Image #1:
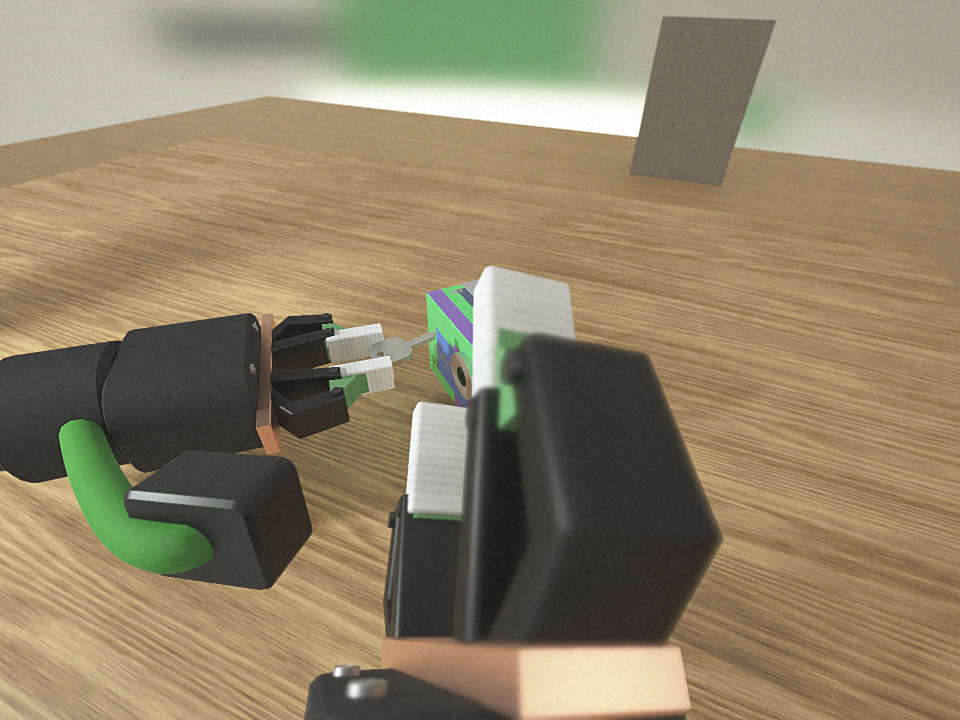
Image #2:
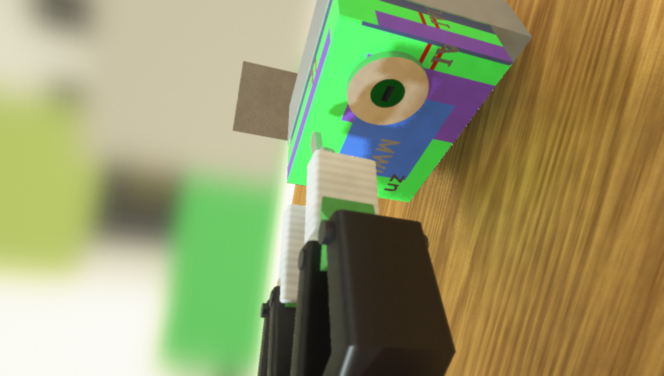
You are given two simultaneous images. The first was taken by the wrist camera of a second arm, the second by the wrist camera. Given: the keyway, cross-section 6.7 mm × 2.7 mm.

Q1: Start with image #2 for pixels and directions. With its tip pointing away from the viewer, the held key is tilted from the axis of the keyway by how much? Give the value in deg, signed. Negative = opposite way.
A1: 11.0
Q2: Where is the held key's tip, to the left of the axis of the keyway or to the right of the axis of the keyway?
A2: Left
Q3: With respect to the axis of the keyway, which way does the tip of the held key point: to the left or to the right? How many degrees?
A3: Left, 4.5 degrees
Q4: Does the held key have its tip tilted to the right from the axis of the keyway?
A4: No
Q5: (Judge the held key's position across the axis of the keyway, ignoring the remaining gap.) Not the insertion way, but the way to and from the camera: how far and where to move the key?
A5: 7.4 mm closer to the camera
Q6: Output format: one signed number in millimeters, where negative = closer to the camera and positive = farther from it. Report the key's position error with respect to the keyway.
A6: 7.4
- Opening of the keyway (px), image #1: [461, 376]
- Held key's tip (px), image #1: [435, 333]
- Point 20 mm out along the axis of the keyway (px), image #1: [429, 386]
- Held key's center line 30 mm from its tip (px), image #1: [389, 352]
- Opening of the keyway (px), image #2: [387, 93]
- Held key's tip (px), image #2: [315, 134]
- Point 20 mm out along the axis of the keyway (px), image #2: [396, 132]
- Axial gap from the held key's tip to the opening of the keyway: 8.3 mm
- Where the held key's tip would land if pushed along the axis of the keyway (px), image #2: [314, 119]
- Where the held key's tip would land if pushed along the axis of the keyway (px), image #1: [448, 330]
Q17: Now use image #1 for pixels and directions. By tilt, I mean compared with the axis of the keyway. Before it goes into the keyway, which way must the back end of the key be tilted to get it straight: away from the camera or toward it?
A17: The back end must be tilted 9.4° away from the camera.
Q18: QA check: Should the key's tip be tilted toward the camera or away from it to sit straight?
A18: The tip should be tilted 9.4° toward the camera.
